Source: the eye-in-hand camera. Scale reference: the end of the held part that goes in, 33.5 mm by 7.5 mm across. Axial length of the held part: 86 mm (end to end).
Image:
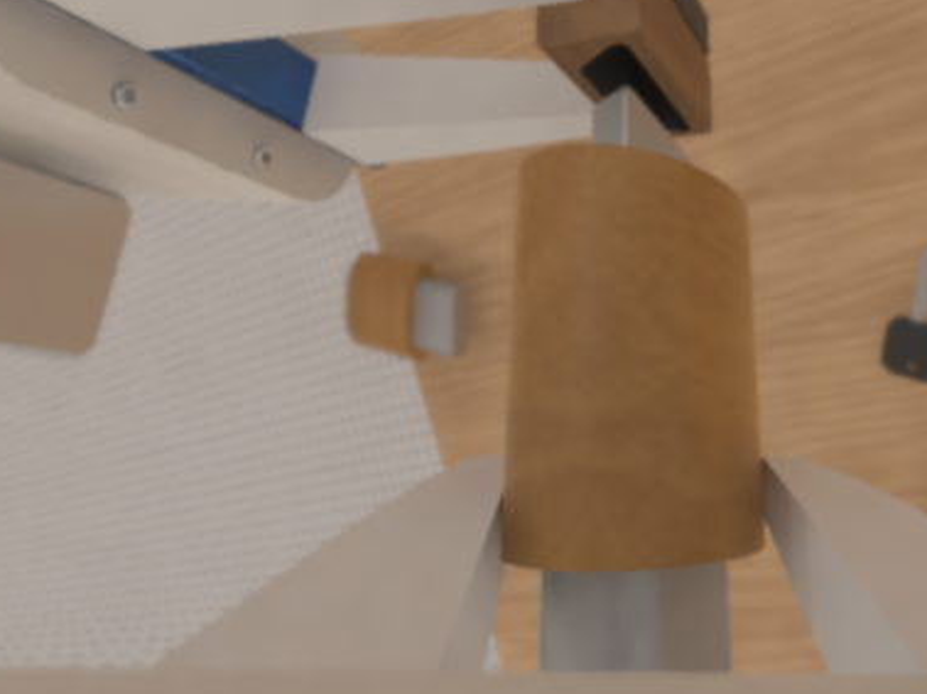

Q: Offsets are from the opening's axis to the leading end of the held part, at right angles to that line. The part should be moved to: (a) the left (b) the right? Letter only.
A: a
